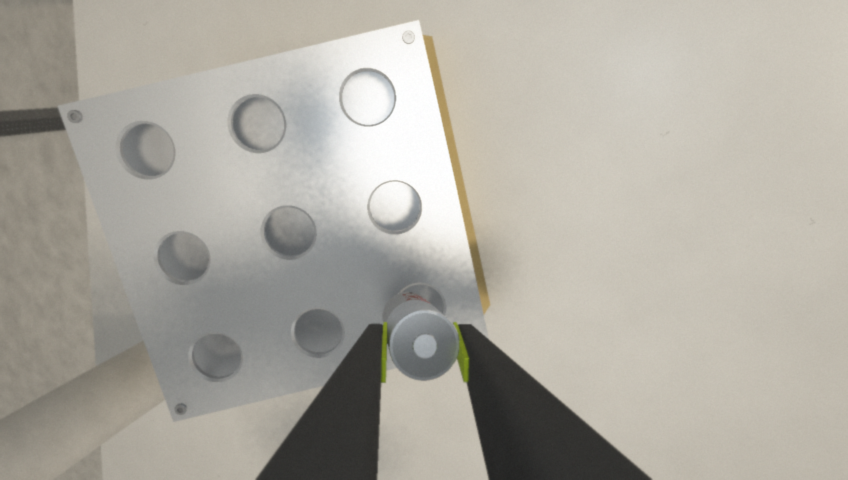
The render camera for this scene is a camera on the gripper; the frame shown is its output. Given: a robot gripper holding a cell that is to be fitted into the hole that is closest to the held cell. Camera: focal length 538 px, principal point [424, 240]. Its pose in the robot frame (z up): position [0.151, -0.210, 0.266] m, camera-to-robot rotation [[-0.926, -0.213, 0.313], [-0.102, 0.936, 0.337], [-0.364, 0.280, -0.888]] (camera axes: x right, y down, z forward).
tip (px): [407, 316]
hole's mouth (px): [419, 308]
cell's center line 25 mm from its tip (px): [412, 324]
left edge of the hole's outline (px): [395, 311]
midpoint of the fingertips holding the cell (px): [420, 332]
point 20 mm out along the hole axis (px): [422, 324]
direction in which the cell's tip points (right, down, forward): [-0.10, 0.02, 0.99]
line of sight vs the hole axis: 19°
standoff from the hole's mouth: 11 mm
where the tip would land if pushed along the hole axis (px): [406, 308]
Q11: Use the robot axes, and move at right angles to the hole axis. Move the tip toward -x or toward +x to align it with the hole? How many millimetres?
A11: 5 mm -x
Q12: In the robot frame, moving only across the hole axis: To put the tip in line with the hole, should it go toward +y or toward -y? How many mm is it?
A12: 0 mm
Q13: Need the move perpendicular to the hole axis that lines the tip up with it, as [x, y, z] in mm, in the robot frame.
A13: [-5.4, -0.3, -2.4]
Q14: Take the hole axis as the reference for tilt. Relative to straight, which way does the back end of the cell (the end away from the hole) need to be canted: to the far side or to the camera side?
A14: Far side
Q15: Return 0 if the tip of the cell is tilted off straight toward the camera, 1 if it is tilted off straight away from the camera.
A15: 1
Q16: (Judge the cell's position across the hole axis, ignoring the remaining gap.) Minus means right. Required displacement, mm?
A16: -6 mm
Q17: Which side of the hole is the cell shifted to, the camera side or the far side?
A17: The camera side, 1 mm.
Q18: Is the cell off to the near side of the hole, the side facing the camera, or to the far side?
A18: near
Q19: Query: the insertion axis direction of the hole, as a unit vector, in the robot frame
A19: [0.40, 0.15, -0.90]
